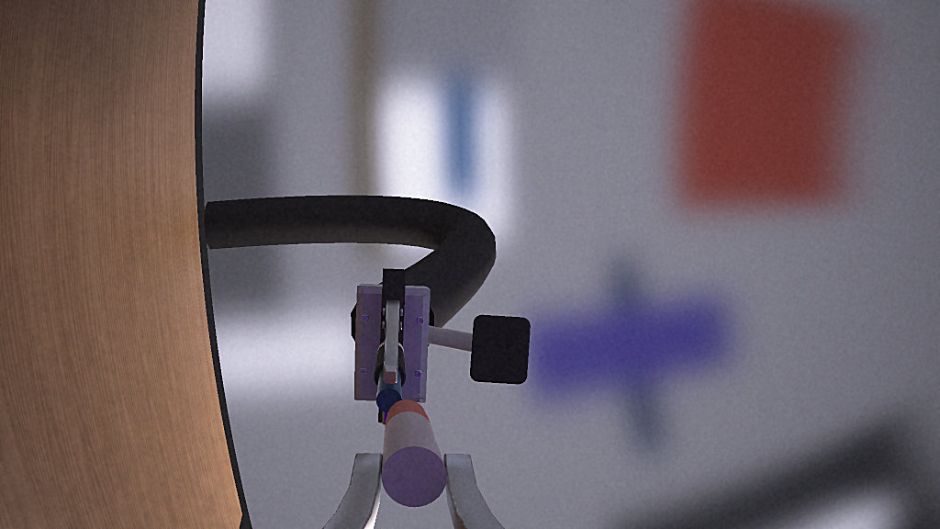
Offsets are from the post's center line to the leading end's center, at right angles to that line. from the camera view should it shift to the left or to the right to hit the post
to the left
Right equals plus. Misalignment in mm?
6 mm
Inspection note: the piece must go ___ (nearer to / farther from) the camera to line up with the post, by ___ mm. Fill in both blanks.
Nearer to, 3 mm
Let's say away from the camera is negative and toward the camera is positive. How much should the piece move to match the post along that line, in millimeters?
+3 mm
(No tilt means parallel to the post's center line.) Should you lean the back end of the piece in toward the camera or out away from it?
away
